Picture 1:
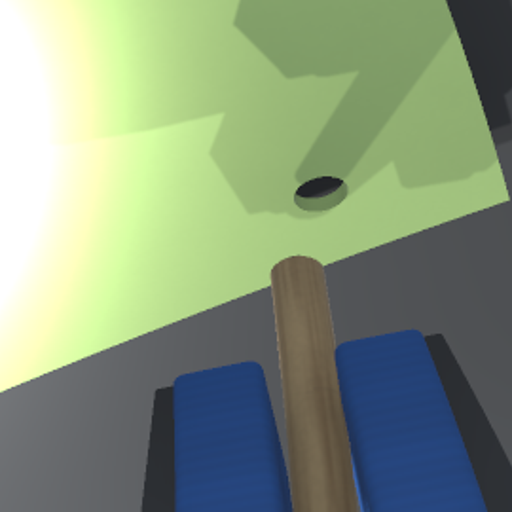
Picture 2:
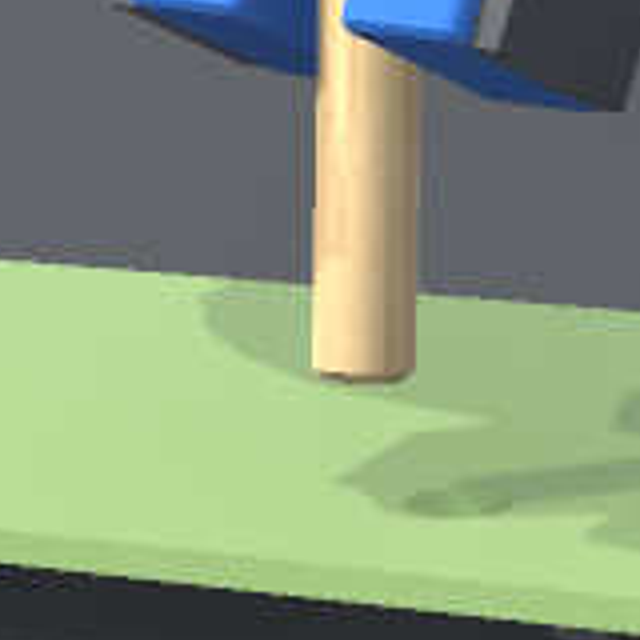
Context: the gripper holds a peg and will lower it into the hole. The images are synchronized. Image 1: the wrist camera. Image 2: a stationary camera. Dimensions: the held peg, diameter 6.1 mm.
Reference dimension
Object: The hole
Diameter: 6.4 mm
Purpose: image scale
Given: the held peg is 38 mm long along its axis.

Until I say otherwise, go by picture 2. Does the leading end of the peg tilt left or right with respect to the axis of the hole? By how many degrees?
Left, 1°
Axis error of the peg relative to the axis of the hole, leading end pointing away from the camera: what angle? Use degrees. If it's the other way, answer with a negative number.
-9
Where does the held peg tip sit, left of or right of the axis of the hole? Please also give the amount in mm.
Left, 5.5 mm
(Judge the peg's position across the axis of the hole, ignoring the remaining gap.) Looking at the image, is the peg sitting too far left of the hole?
Yes
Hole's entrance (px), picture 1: (321, 194)
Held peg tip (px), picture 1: (296, 269)
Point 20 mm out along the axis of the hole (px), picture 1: (360, 347)
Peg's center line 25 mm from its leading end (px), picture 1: (321, 469)
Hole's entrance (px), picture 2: (457, 502)
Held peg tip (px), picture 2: (363, 380)
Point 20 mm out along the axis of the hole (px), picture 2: (458, 170)
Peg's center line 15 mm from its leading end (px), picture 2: (368, 124)
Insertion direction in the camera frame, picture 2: [0.02, 0.98, 0.20]
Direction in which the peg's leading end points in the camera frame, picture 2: [-0.01, 1.00, 0.05]
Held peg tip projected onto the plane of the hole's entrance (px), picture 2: (364, 501)
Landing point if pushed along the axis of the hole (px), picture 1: (284, 217)
